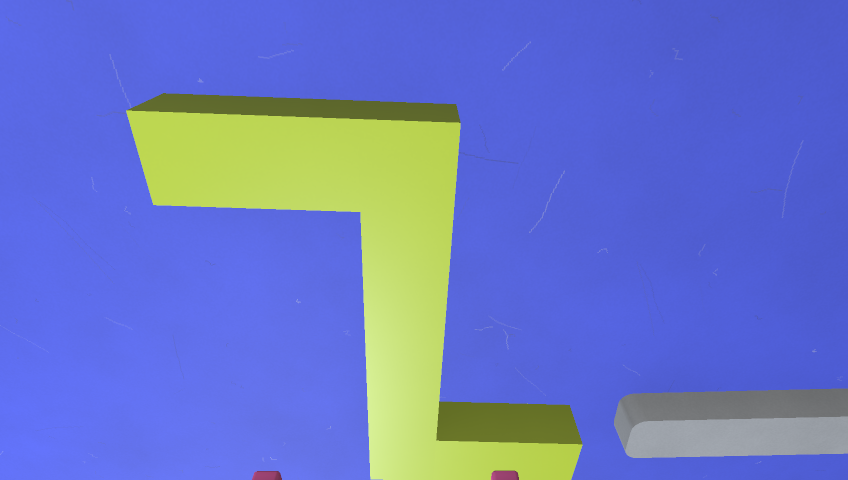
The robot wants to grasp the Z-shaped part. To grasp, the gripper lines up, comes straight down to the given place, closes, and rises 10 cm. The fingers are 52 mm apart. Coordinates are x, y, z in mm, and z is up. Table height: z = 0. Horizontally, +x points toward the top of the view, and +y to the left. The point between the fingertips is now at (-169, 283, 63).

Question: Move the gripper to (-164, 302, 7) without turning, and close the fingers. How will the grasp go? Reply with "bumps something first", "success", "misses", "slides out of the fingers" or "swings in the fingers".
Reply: bumps something first
